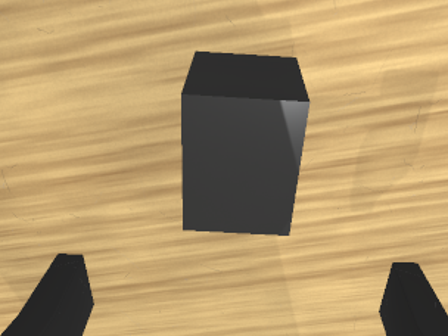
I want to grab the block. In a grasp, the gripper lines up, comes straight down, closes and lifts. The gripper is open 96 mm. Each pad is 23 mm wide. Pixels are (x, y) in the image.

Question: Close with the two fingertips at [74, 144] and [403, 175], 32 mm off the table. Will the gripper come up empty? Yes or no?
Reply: No
